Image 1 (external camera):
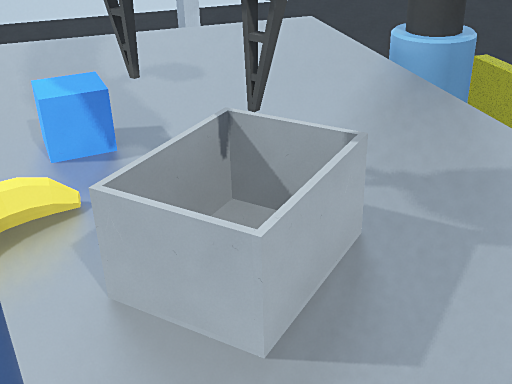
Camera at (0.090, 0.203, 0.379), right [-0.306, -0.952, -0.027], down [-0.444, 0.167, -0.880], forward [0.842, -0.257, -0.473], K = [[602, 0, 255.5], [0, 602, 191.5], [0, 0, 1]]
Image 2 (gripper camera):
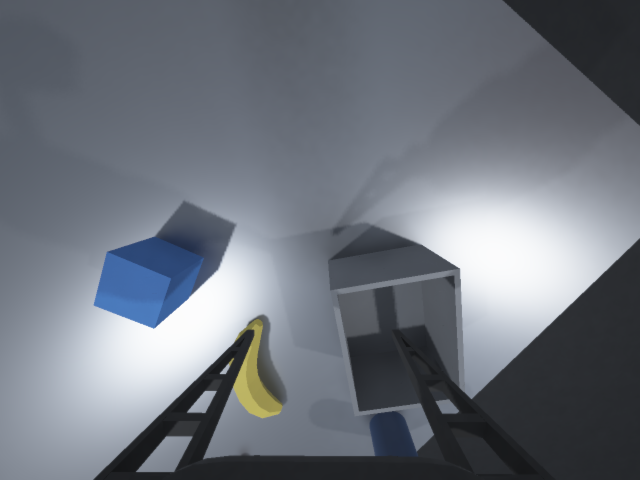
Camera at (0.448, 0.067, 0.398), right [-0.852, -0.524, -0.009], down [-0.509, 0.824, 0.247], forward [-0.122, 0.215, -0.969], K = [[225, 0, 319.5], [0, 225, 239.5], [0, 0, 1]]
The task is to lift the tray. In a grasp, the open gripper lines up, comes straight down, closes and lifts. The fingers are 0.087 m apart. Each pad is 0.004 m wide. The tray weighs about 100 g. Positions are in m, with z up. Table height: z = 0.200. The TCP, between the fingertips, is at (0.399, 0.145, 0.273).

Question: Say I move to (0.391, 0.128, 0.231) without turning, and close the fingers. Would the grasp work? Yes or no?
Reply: Yes

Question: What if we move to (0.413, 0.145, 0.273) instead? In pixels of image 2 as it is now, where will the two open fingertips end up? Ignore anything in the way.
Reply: (235, 322) and (373, 322)

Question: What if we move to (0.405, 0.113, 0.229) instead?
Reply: (282, 264) and (392, 263)
